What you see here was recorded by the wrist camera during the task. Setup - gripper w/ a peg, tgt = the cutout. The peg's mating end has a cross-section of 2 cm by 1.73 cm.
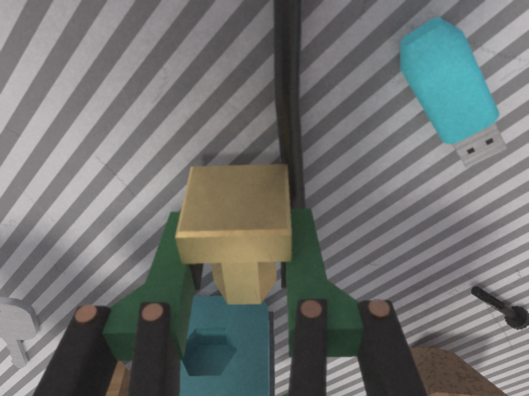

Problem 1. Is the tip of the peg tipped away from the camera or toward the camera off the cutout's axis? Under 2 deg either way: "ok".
ok

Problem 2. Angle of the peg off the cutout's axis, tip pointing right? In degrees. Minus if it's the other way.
0

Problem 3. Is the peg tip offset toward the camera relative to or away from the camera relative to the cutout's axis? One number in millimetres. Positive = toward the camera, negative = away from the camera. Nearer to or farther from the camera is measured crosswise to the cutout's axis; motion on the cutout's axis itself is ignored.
-0.5

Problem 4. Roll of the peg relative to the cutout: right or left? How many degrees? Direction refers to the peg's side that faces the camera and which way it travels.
0 deg

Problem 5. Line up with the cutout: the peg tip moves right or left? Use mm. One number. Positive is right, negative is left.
-16.6

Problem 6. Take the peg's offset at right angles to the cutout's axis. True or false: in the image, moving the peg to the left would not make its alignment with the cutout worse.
True
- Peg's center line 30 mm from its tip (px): (237, 213)
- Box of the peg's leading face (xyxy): [215, 260, 274, 304]
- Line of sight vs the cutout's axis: 30 deg
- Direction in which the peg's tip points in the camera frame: [0.03, 0.75, 0.66]
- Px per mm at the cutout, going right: 2.8
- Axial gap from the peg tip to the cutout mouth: 35.2 mm
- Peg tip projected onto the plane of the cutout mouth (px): (251, 339)
